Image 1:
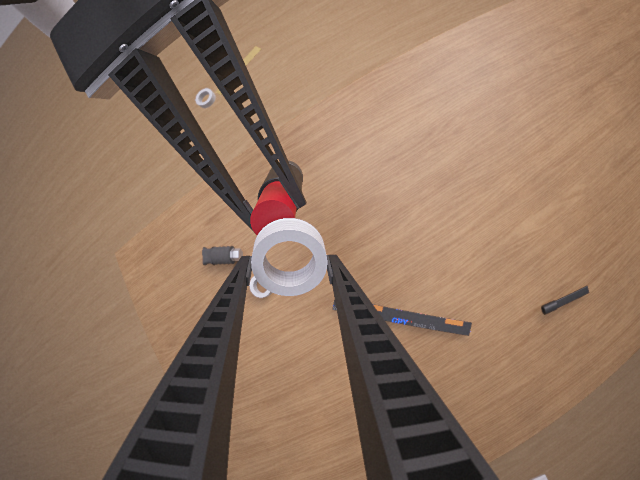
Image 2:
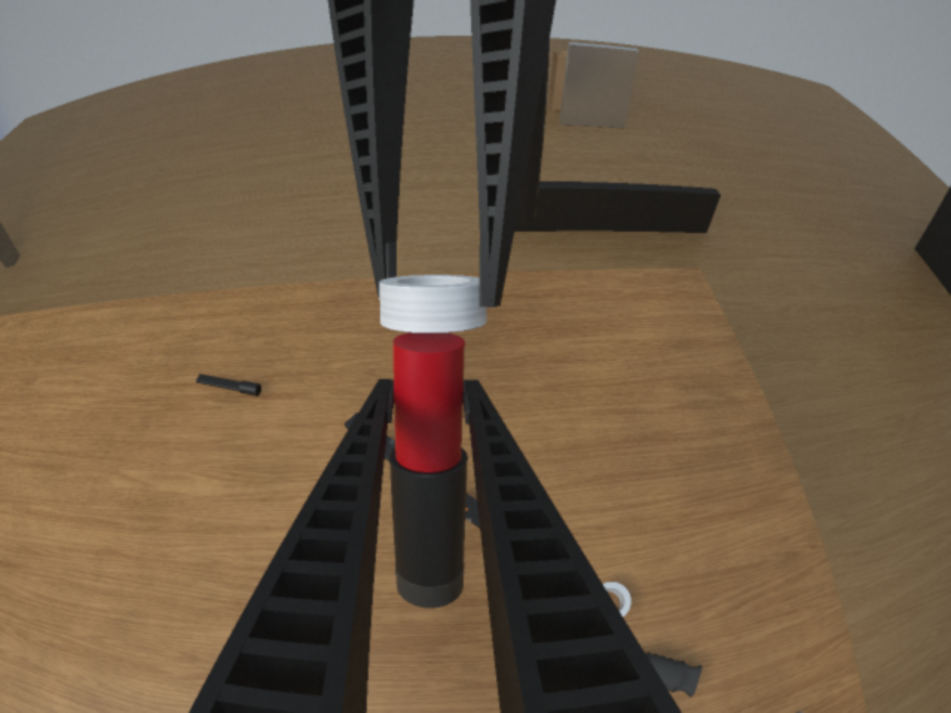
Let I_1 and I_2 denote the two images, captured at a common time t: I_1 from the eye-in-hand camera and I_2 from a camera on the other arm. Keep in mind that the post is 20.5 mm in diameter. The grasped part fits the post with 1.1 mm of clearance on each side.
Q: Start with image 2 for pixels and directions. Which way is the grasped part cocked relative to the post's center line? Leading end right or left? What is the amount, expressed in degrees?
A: 1 degree right
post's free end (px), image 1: (272, 221)
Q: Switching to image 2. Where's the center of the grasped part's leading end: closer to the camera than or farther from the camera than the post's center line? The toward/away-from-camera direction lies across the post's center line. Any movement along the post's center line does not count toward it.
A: farther
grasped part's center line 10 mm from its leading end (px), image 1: (289, 261)
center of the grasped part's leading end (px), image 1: (289, 250)
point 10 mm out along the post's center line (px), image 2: (429, 306)
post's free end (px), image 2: (428, 340)
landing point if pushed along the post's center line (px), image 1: (289, 249)
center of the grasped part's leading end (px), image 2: (433, 321)
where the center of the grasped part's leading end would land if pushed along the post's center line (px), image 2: (433, 325)
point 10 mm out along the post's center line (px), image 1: (270, 229)
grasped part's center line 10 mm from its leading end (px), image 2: (433, 290)
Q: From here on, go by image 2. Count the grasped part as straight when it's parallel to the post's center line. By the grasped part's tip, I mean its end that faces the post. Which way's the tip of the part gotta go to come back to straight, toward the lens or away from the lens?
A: Away
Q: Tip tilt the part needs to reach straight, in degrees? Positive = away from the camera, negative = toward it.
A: +4°
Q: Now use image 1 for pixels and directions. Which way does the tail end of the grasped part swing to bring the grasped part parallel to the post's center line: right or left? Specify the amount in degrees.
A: 4 degrees left
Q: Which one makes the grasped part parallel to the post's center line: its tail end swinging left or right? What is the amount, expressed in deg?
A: 4 degrees left
